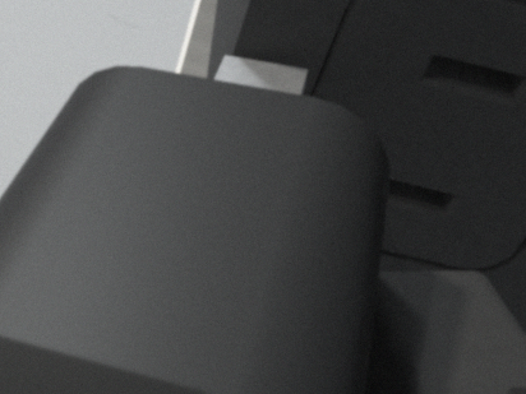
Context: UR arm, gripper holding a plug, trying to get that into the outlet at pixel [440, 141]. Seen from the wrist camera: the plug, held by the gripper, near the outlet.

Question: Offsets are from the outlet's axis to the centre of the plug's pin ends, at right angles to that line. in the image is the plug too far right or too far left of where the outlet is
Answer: too far left

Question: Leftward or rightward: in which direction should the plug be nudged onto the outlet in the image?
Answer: Rightward

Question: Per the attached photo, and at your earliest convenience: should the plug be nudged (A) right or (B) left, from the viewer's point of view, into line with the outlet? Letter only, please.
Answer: A

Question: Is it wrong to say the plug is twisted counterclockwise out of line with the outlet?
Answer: No

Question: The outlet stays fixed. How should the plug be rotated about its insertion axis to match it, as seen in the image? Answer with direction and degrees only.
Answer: clockwise 11 degrees

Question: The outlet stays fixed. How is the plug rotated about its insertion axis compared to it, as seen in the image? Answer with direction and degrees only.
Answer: counterclockwise 11 degrees

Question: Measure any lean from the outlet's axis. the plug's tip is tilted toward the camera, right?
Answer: no

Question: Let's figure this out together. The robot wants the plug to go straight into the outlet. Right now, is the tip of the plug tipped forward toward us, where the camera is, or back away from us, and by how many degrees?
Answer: Back away from us, 6 degrees.

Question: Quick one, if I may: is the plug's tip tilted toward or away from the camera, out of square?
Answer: Away

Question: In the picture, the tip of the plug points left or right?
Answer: right

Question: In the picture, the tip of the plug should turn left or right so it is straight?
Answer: left
